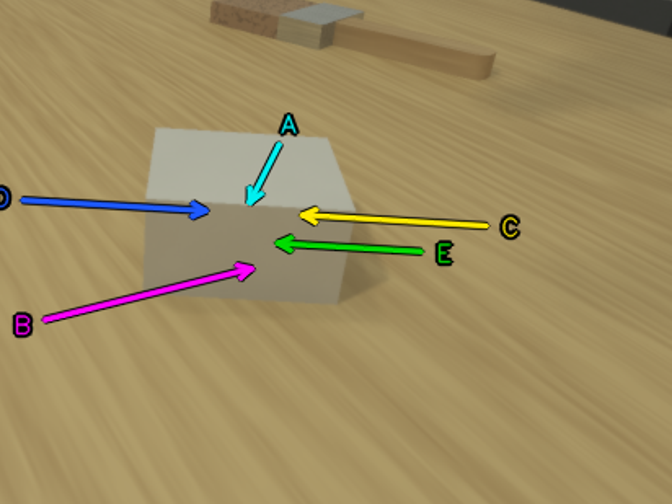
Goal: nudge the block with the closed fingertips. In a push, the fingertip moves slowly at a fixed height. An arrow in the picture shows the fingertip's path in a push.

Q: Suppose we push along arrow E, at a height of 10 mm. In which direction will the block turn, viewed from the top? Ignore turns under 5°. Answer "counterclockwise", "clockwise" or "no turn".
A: clockwise
